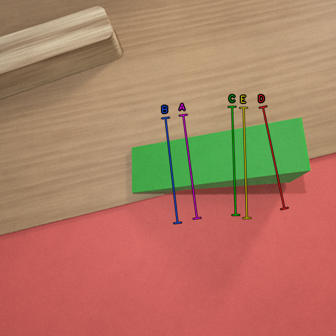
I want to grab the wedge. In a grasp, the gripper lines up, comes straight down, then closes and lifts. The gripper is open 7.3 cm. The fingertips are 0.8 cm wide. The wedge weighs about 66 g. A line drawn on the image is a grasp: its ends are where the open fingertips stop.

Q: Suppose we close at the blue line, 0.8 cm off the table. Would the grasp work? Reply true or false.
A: true
